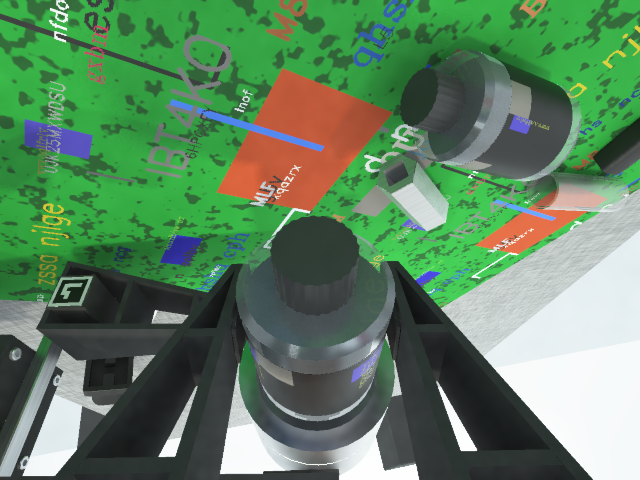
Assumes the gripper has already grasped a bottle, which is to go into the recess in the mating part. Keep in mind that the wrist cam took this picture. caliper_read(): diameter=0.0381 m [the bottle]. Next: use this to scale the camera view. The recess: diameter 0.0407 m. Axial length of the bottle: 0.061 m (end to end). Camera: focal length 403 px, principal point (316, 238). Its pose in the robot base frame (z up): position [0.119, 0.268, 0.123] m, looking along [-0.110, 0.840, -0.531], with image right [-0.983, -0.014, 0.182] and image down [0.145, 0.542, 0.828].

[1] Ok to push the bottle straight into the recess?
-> Yes. It's lined up and straight, so push it straight in.
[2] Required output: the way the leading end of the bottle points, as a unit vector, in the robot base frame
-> [0.00, 0.99, 0.12]
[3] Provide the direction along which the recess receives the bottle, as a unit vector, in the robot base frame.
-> [0.00, 0.99, 0.12]
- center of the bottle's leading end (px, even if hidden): (316, 361)
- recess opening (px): (316, 365)
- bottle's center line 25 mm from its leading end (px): (316, 326)
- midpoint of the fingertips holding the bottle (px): (315, 278)
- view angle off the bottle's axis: 22 deg
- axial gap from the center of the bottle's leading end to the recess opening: 3 mm
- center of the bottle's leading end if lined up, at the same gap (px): (316, 361)
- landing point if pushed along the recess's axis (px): (316, 365)
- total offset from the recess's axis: 0 mm
